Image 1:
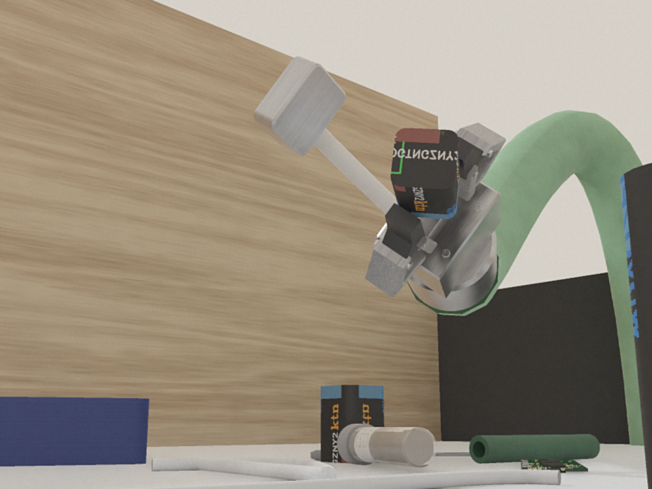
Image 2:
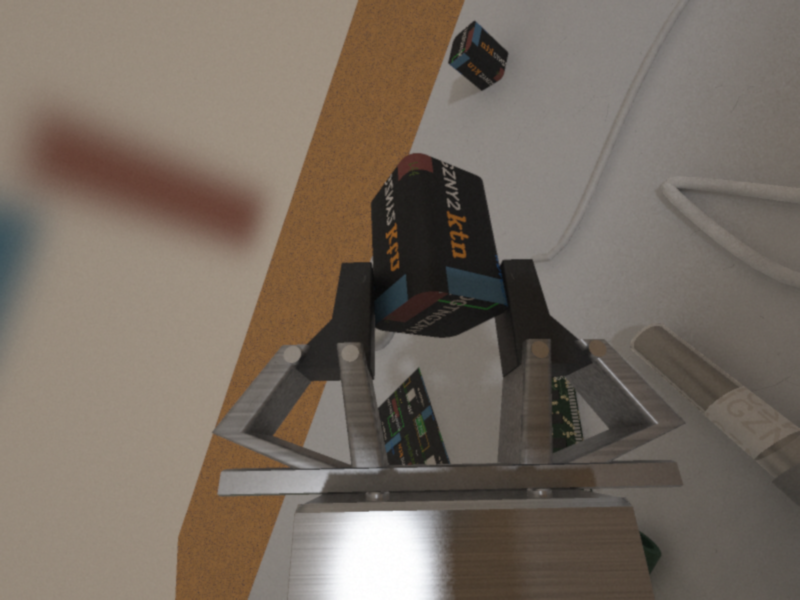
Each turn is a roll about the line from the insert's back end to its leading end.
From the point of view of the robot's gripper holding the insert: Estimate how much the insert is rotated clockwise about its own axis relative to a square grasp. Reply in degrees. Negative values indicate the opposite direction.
+29.8

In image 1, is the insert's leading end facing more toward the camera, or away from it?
Toward

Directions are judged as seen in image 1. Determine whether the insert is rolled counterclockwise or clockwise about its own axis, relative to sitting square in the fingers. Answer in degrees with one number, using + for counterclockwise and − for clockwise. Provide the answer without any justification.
+29.8

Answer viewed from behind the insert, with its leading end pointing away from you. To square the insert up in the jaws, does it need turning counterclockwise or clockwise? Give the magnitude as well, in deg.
29.8° counterclockwise

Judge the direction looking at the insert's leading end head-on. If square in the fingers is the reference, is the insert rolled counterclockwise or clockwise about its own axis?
Counterclockwise
